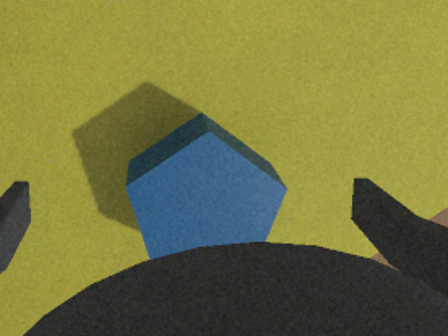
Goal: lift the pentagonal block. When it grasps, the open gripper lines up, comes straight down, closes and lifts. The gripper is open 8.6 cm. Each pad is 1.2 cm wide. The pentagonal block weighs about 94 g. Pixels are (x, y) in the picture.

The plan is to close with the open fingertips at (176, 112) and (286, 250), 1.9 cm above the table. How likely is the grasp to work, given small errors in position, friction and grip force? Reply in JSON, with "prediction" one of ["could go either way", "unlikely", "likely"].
{"prediction": "likely"}
